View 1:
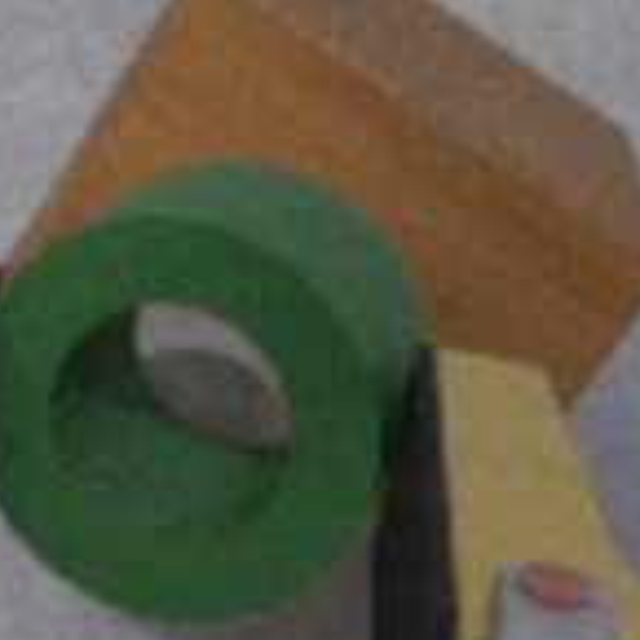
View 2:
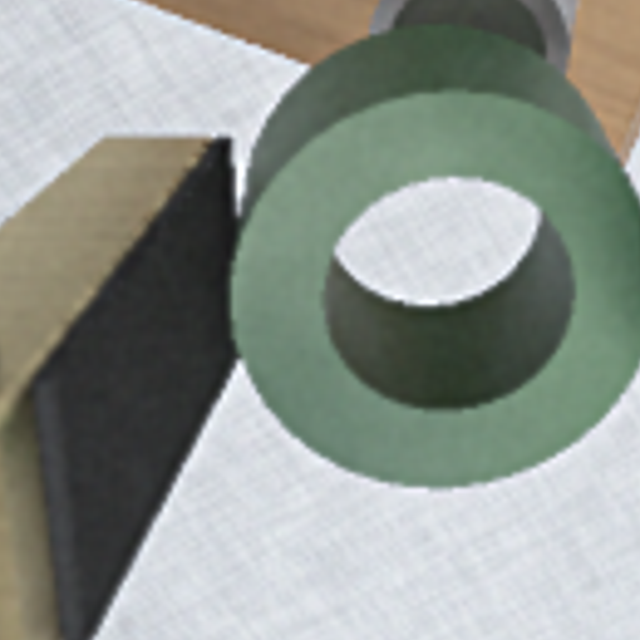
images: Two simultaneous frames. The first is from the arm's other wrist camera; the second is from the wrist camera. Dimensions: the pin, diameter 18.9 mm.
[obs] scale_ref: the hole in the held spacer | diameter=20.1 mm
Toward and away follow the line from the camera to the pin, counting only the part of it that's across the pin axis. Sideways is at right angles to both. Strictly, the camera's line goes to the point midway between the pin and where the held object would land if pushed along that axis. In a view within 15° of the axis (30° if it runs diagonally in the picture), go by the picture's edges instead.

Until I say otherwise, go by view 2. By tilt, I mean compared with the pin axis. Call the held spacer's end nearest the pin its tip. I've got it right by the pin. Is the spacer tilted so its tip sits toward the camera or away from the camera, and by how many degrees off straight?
Tip away from the camera, 4°

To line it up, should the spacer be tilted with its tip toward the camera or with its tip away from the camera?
Tilt it 4° with its tip toward the camera.

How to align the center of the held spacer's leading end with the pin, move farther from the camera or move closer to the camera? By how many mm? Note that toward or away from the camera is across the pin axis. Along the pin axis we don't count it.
Closer, 13.3 mm

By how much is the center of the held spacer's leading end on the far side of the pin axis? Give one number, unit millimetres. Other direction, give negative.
13.3

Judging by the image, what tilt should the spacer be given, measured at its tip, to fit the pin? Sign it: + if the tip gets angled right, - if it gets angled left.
10°
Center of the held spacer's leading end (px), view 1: (241, 342)
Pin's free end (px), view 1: (190, 446)
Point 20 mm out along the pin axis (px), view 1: (163, 540)
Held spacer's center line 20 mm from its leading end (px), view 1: (176, 417)
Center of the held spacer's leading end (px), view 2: (433, 203)
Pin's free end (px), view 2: (466, 56)
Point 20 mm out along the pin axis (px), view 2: (442, 121)
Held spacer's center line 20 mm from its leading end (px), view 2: (449, 287)
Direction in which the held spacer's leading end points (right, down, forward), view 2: [-0.18, -0.28, 0.94]
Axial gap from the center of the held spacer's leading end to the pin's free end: 4.2 mm
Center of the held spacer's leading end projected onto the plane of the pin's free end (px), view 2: (438, 188)
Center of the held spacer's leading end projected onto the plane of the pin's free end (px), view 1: (245, 327)

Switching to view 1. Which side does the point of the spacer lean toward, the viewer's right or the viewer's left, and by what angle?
The viewer's right, 10°

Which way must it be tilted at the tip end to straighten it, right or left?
left

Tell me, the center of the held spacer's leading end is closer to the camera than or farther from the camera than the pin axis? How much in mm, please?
Closer, 13.2 mm

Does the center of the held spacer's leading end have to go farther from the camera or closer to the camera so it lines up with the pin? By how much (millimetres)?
Farther, 13.2 mm
